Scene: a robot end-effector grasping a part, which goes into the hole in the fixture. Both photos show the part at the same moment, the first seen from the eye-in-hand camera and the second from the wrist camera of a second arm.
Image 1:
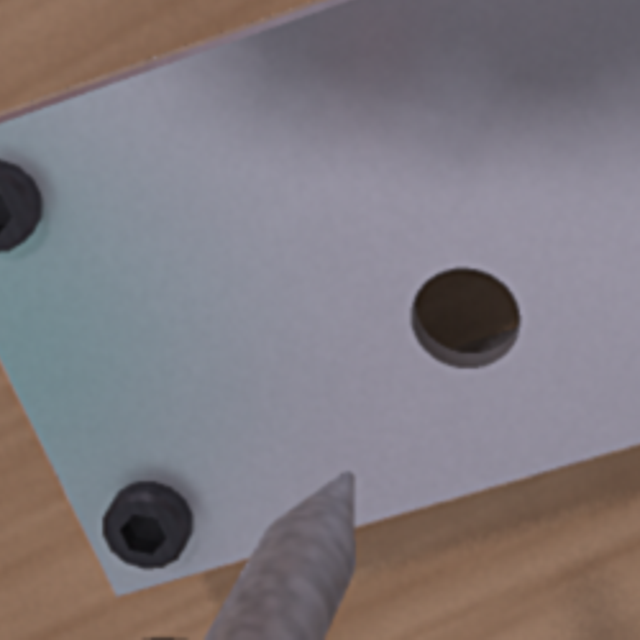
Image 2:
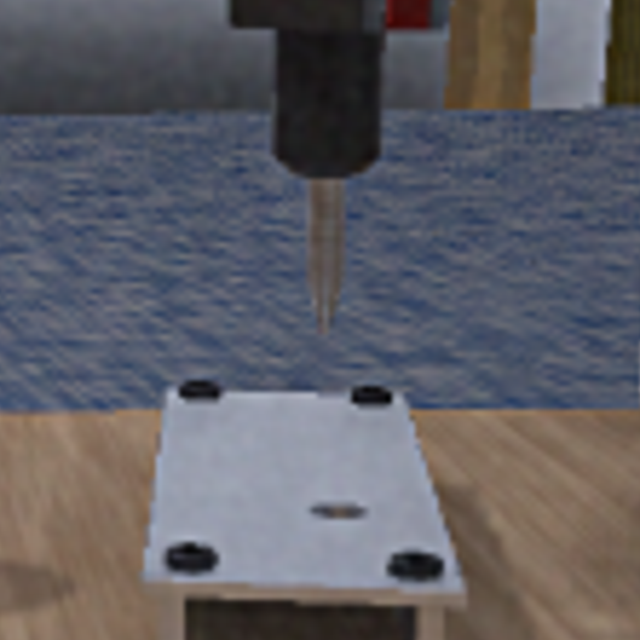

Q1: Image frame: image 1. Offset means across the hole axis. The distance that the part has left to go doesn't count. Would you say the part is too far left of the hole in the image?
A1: Yes

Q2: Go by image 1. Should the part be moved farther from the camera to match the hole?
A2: Yes

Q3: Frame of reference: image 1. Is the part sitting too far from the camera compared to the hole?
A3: No

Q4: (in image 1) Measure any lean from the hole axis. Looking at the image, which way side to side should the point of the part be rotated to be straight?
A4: Left

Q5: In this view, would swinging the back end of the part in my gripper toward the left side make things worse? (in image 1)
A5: Yes

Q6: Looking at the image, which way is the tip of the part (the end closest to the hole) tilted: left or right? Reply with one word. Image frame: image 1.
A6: right
